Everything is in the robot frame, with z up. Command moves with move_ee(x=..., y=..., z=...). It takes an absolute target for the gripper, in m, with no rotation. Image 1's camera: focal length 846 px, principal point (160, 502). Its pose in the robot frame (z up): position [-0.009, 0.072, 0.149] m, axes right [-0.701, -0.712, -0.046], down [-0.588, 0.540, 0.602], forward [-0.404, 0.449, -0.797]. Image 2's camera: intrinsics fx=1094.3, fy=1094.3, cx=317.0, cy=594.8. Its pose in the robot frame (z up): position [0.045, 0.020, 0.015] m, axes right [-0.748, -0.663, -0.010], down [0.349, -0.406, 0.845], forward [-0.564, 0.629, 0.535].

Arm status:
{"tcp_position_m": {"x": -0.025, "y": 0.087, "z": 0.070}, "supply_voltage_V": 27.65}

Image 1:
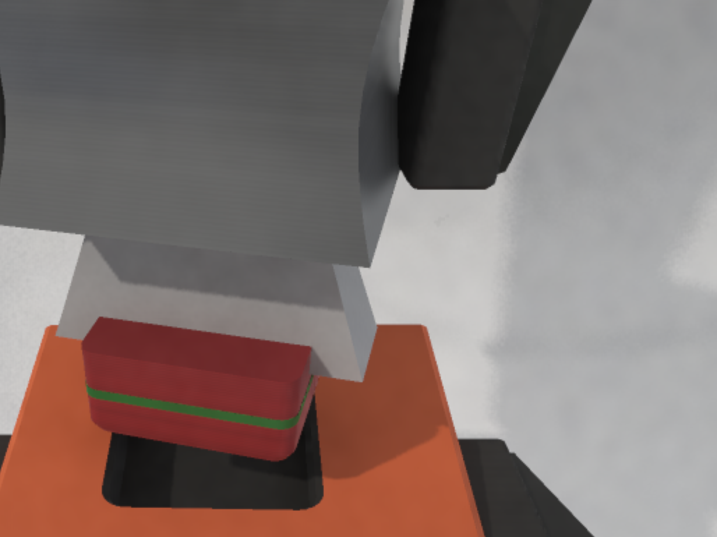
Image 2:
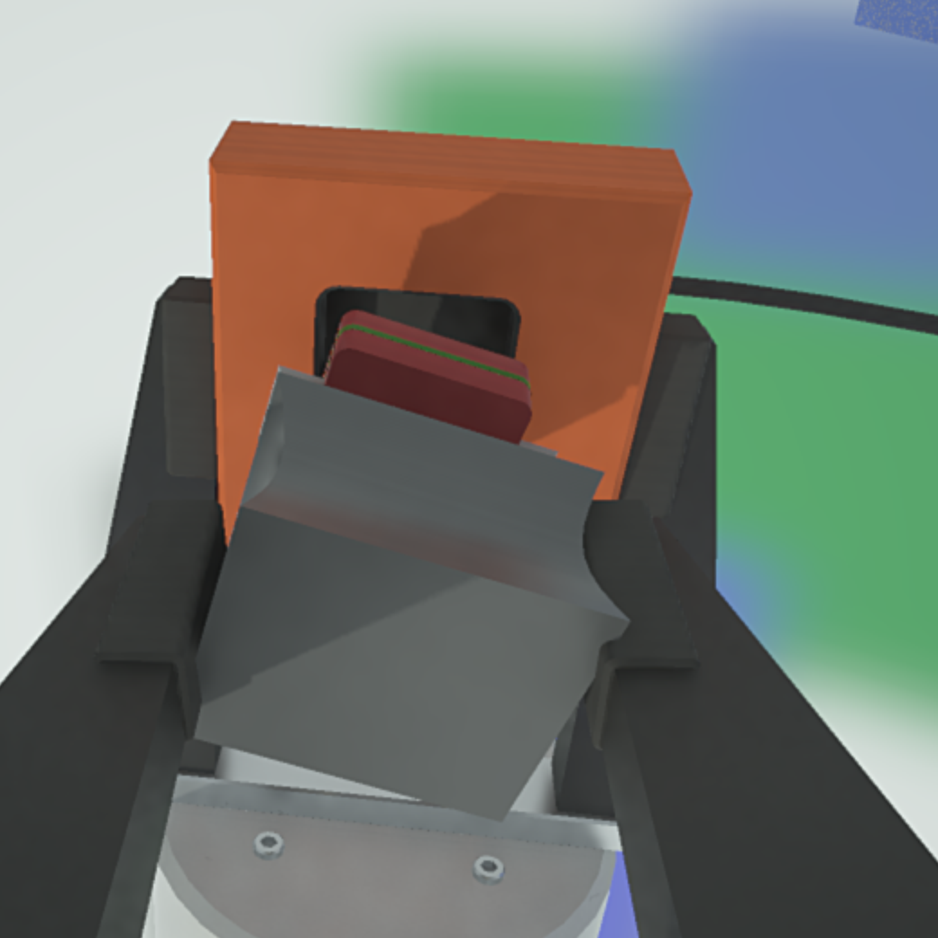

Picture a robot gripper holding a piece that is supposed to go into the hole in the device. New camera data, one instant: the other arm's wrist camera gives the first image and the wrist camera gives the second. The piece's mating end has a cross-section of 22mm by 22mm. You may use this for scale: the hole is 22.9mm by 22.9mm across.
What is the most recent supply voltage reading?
27.65 V

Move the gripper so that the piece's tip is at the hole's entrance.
move_ee(x=-0.030, y=0.092, z=0.069)
